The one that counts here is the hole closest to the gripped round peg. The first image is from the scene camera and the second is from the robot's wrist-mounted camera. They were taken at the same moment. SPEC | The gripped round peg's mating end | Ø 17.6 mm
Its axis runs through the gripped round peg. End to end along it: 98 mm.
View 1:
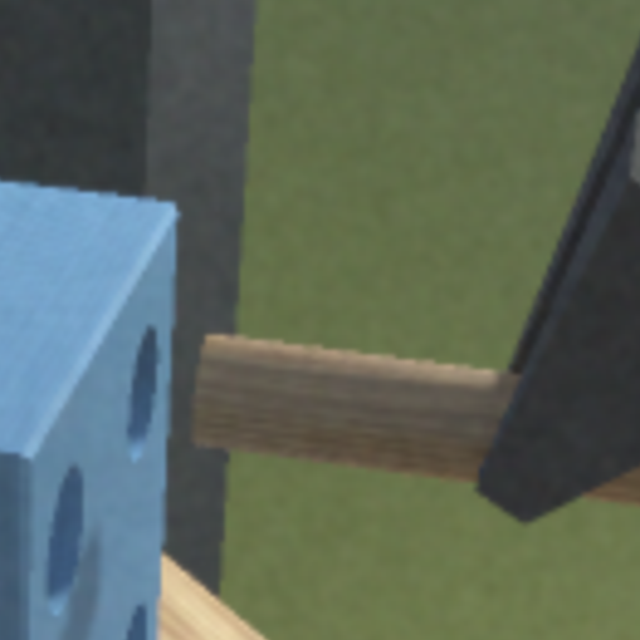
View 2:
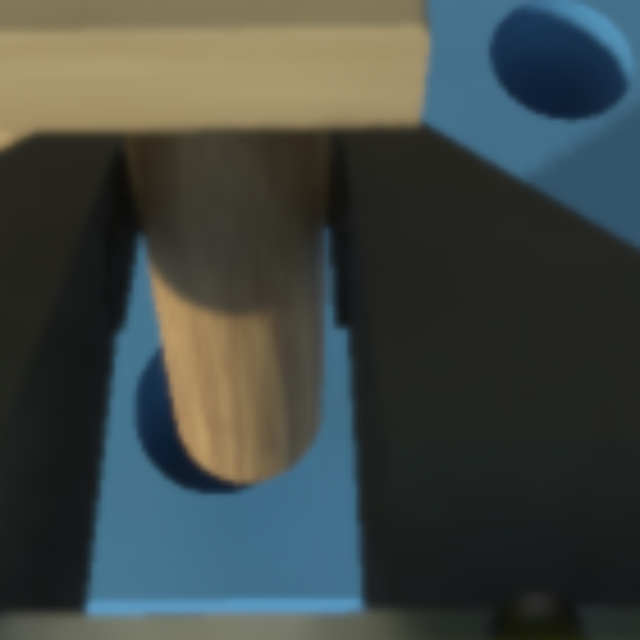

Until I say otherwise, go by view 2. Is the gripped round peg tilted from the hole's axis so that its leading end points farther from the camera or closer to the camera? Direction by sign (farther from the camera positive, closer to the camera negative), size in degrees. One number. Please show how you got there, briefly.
If it were straight, the gripped round peg would be seen about 20° from end-on
It's seen about 20° from end-on
Its rear end leans 20 - 20 = 0°
So: 0
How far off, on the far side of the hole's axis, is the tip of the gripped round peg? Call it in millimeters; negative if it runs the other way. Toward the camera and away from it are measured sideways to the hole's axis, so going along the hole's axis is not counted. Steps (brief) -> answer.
View 2: leading end at (249, 404), hole at (218, 403)
View 1: leading end at (203, 389), hole at (143, 393)
Let g be the gap along the axis, d the offset away from view 2's camera, and s the offset to the right in view 2
s ≈ 3.7 mm
In view 2 it looks -0.6 mm out along the axis: 0.35 g + 0.94 d - 0.03 s = -0.6
In view 1 it looks 9.4 mm out along the axis: 0.98 g + 0.1 d - 0.15 s = 9.4
Solving: g = 10.6 mm, d = -4.5 mm
So: -4.5
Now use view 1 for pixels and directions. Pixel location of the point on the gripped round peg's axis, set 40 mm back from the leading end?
(454, 423)
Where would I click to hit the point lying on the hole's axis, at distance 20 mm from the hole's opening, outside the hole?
(264, 409)
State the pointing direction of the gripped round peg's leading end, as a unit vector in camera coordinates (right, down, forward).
[-0.98, -0.15, 0.12]
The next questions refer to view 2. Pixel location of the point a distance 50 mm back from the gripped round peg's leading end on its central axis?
(233, 204)
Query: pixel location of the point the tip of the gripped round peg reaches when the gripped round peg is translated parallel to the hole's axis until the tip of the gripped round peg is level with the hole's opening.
(251, 436)
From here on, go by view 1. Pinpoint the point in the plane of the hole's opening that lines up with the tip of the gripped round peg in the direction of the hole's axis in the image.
(138, 381)
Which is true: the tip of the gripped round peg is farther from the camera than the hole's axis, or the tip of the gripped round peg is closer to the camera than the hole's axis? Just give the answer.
Closer
